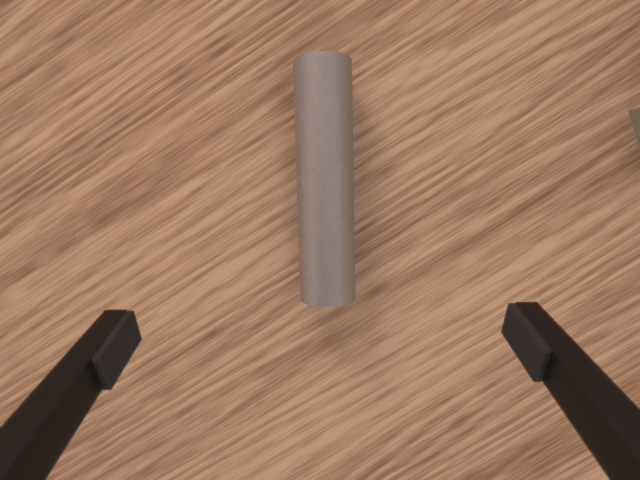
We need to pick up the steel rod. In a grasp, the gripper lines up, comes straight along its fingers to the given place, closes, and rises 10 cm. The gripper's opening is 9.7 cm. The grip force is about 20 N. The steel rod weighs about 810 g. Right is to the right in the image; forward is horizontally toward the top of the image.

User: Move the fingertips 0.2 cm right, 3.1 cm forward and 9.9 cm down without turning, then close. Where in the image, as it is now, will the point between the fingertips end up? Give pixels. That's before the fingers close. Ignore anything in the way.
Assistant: (324, 199)

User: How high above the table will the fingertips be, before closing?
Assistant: 3.3 cm

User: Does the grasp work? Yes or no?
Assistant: No

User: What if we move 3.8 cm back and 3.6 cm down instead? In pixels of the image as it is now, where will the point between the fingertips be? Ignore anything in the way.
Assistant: (320, 389)

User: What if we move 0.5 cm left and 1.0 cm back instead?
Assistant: (302, 356)

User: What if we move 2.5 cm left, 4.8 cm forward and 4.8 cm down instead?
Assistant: (252, 155)

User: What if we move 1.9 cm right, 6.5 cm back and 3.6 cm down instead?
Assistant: (369, 457)
